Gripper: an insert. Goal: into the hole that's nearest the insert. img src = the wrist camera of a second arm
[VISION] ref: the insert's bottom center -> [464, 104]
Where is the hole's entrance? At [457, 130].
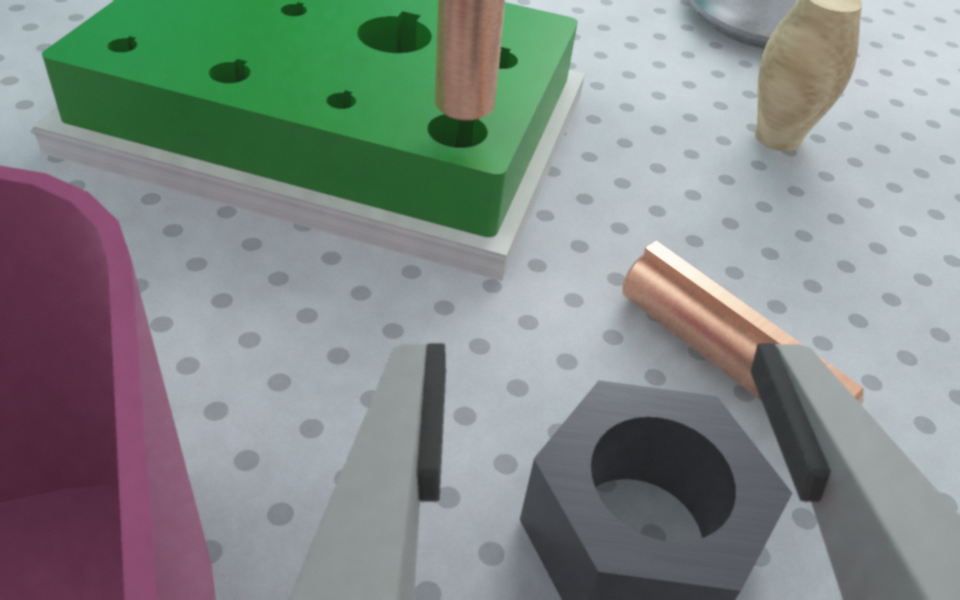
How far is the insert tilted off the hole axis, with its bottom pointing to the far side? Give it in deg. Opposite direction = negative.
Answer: 2
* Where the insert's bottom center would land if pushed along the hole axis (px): [462, 132]
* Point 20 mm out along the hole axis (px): [464, 53]
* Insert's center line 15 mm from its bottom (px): [468, 45]
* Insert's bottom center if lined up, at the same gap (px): [460, 102]
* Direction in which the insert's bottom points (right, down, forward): [-0.07, 0.68, 0.73]

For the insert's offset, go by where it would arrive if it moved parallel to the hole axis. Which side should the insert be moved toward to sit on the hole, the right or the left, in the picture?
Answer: left

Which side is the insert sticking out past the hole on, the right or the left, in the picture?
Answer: right
